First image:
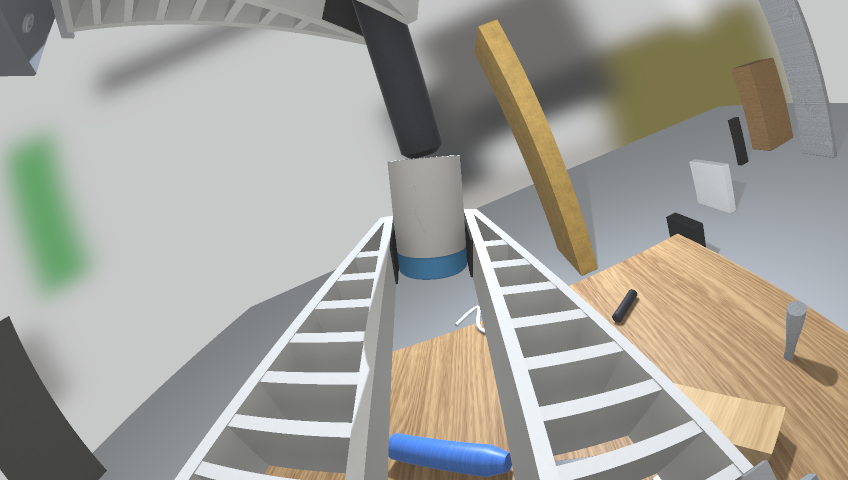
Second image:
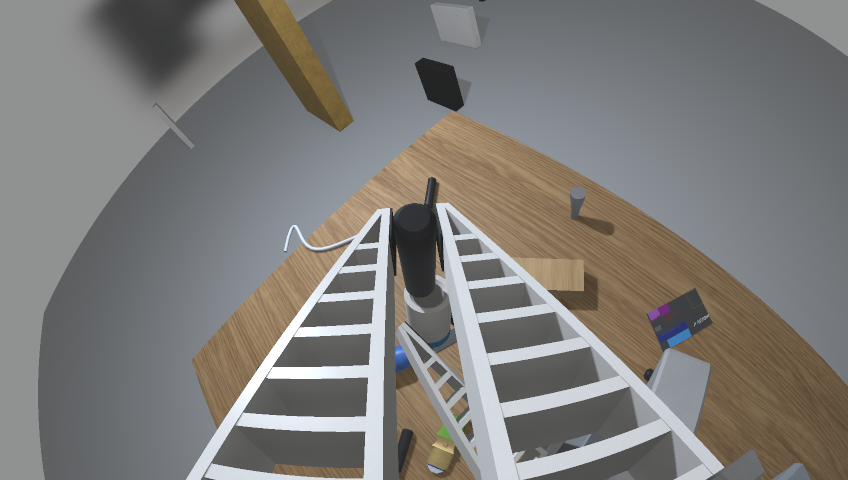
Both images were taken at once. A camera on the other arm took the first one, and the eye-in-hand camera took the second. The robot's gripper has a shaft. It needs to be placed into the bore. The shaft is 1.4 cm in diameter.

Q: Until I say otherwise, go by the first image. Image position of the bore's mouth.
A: (423, 158)

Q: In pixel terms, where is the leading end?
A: (423, 153)

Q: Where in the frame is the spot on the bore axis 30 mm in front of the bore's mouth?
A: (414, 65)

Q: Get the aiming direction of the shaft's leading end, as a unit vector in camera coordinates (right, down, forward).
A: [0.28, 0.86, 0.42]

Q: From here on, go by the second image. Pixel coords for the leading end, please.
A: (420, 284)

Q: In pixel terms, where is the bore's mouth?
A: (428, 292)

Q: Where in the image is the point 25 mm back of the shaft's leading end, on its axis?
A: (418, 262)

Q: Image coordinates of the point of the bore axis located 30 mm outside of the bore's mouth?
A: (426, 248)

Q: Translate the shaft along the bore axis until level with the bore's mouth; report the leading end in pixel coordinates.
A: (420, 286)

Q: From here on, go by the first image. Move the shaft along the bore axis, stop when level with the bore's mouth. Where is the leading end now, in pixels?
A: (423, 157)

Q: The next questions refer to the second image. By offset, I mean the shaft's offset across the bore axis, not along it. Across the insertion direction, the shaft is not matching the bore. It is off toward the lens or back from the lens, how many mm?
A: Back from the lens, 3.7 mm.

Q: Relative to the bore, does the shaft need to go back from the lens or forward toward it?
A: Forward toward the lens, 3.7 mm.

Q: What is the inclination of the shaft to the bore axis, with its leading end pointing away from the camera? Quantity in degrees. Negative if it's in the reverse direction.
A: 16

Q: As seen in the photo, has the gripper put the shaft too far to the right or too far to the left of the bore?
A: It has put it too far to the left.

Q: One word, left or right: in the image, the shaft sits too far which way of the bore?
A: left

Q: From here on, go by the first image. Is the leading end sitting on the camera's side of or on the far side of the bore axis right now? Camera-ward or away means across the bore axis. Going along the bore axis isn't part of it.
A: far side

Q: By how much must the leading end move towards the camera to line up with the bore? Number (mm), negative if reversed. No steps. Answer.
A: 5.0
